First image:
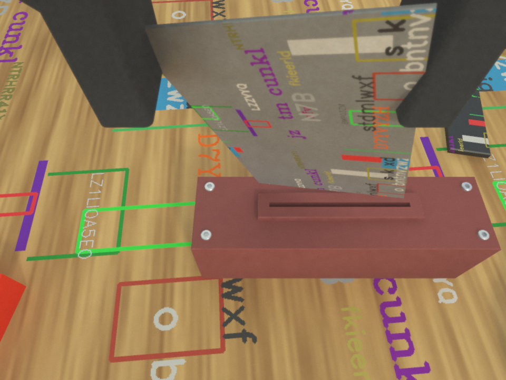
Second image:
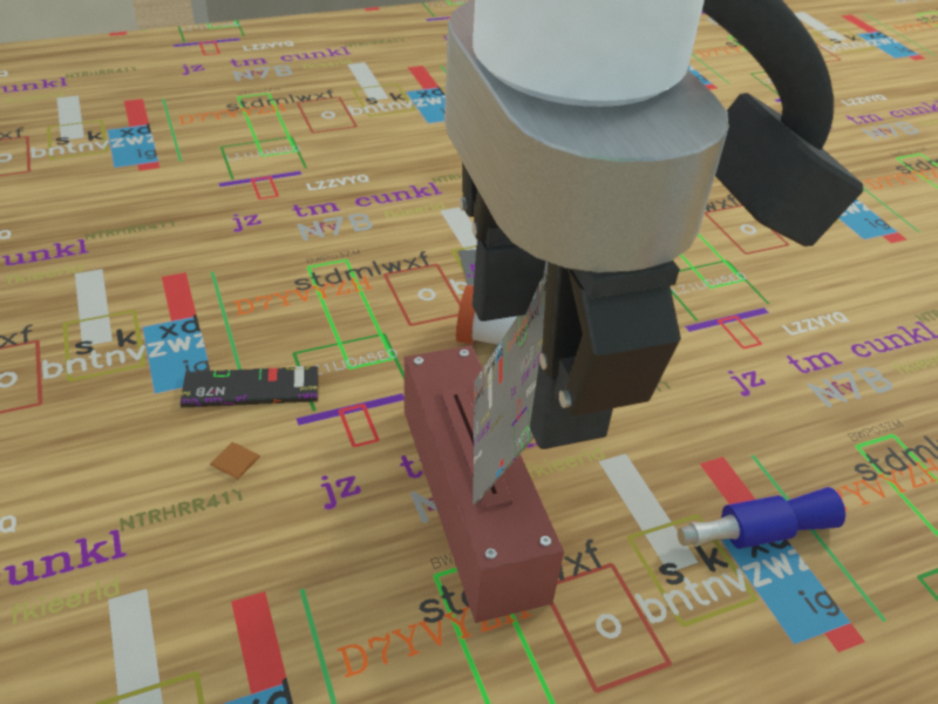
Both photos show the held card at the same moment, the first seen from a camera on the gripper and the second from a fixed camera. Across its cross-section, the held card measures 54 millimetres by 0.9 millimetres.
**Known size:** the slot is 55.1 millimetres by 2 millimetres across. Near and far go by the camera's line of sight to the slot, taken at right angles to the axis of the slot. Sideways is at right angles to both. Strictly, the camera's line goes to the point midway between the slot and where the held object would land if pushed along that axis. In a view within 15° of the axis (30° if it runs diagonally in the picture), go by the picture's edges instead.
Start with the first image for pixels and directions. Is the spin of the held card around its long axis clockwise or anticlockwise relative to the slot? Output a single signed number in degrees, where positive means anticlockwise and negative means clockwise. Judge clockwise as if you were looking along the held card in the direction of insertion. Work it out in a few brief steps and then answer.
Across its leading end, its midline runs from [262, 182] to [399, 196]
Matched to the slot, that would run from [261, 198] to [399, 179]
So it's rolled about 15° clockwise
So: -15
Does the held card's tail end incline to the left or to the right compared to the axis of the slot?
Left
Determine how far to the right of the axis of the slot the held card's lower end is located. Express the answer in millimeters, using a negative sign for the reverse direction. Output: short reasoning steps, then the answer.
Leading end at [326, 189], slot at [339, 204]
Gap along the axis ≈ 8.0 mm
Pushed straight in, it lands at [322, 199]
Its miss has a component of 17.6 px to the left
Scale that way ≈ 2.6 px/mm
Offset = 17.6 / 2.6 = 6.8 mm
So: -6.8
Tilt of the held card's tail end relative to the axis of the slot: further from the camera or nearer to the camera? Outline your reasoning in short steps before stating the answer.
Leading end at [326, 189]
50 mm back along its center line: [299, 124]
If it were straight, that would be at [360, 89]
The difference has a component of 42.4 px nearer to the camera
At about 2.94 px/mm, that's 42.4 / 2.94 = 14.4 mm
Its tail end leans asin(14.4 / 50) = 17° that way, so its leading end points further from the camera
So: Nearer
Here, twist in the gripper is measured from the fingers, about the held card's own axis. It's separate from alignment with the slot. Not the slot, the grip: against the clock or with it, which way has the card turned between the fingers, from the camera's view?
with
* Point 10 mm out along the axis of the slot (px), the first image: [345, 191]
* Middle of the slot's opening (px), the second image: [474, 441]
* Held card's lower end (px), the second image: [474, 440]
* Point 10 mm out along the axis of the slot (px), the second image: [475, 424]
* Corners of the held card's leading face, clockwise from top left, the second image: [474, 384], [476, 384], [475, 501], [473, 501]
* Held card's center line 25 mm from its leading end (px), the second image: [495, 412]
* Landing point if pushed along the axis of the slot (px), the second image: [473, 454]
